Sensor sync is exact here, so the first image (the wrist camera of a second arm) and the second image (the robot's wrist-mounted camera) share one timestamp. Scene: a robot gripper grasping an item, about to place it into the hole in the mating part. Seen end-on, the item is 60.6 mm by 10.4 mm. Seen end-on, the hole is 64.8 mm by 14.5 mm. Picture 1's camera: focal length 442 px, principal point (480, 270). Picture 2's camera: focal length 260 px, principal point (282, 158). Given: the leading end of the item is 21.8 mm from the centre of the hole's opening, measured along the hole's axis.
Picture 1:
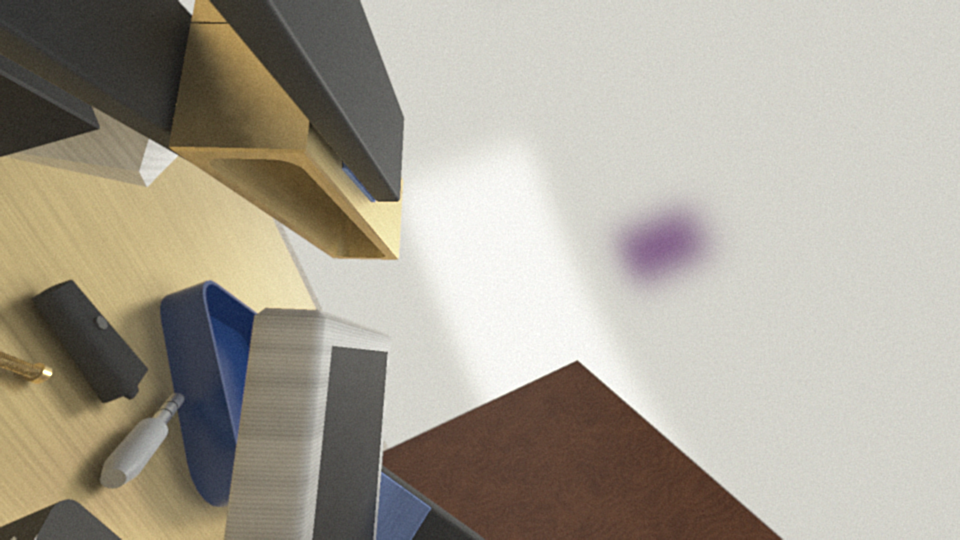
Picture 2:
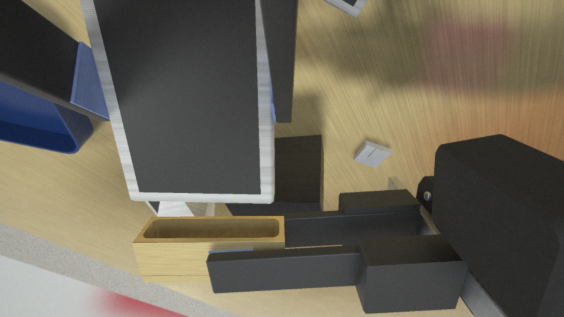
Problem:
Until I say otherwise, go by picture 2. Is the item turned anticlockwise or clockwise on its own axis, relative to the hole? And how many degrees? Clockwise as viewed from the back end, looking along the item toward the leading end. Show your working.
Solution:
Across its leading end, its midline runs from (139, 195) to (271, 198)
Matched to the hole, that would run from (137, 197) to (271, 197)
So it's rolled about 2° clockwise
So: clockwise, 2°

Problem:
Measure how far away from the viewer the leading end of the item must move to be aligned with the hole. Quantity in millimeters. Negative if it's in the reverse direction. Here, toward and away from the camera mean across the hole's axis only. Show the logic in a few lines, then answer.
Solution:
Picture 2: leading end at (204, 197), hole at (213, 227)
Picture 1: leading end at (344, 324), hole at (323, 224)
Let g be the gap along the axis, d the offset away from picture 2's camera, and s the offset to the right in picture 2
s ≈ -2.1 mm
In picture 2 it looks 13.5 mm out along the axis: 0.79 g + 0.61 d + 0.01 s = 13.5
In picture 1 it looks 6.1 mm across the axis (right is positive): -0.78 d - 0.62 s = 6.1
Solving: g = 21.9 mm, d = -6.2 mm
So: 6.2

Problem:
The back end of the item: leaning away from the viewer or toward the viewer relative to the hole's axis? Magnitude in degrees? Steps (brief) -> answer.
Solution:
If it were straight, the item would be seen about 59° from end-on
It's seen about 60° from end-on
Its back end leans 60 - 59 = 1° away from the viewer, so its leading end points toward the viewer
So: away, 1°

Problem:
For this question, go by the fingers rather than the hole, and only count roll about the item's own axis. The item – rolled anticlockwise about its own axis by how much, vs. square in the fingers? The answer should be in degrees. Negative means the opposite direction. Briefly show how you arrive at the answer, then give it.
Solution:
Across its leading end, its midline runs from (139, 195) to (271, 198)
Square in the fingers, that would run from (139, 195) to (271, 198)
So it's rolled about 0°
So: 0

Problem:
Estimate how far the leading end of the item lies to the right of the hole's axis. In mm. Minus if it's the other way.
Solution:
-2.1

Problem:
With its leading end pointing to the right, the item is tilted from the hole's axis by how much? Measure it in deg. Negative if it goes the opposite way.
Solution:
0
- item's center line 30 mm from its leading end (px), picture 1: (329, 477)
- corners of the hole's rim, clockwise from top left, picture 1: (197, 157), (295, 159), (387, 258), (338, 257)
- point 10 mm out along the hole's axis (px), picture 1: (319, 268)
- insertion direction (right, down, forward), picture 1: [0.03, -0.98, 0.20]
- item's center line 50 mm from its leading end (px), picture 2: (189, 78)
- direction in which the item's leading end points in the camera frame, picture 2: [-0.01, 0.92, 0.39]
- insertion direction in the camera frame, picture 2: [0.00, 0.92, 0.40]
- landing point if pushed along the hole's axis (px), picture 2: (210, 236)
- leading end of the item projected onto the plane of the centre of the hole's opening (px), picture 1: (353, 225)
